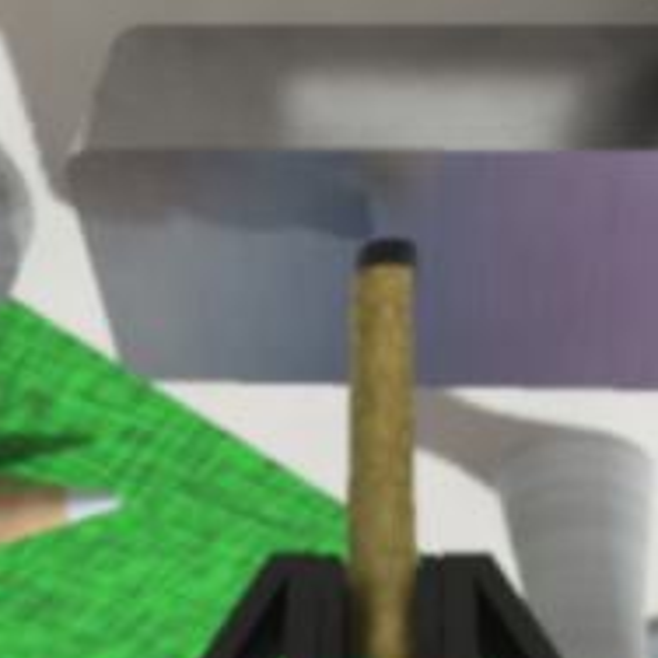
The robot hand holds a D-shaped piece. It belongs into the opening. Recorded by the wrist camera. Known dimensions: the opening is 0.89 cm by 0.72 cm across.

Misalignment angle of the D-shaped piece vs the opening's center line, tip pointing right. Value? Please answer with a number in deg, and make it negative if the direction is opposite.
-3.3
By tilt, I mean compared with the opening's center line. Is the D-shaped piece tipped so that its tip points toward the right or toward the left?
Its tip points toward the left.
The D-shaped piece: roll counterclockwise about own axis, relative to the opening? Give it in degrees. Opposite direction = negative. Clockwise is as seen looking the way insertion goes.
-2.5
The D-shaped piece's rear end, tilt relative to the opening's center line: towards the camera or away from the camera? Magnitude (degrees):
9.0° away
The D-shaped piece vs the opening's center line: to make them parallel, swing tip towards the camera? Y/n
No
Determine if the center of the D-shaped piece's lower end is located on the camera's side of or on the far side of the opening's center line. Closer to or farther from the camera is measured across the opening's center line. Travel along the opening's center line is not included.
Camera's side
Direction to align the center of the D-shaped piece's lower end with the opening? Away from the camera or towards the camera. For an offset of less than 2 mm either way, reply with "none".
Away
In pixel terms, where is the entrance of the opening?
(392, 265)
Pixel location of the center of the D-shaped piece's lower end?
(388, 284)
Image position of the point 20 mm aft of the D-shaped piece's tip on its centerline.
(389, 470)
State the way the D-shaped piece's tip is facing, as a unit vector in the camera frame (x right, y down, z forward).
[0.00, -0.75, 0.66]
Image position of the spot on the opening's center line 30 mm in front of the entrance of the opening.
(378, 510)
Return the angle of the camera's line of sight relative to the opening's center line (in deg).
47.5
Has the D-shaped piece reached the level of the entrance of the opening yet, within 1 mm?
No
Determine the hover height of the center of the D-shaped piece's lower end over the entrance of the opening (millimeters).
7.4
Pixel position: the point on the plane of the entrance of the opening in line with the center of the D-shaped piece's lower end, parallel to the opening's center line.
(391, 233)
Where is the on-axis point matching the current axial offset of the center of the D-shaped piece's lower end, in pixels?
(389, 316)
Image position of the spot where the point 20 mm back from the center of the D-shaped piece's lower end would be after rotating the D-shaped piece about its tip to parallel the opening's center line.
(378, 452)
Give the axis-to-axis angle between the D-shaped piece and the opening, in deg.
9.6
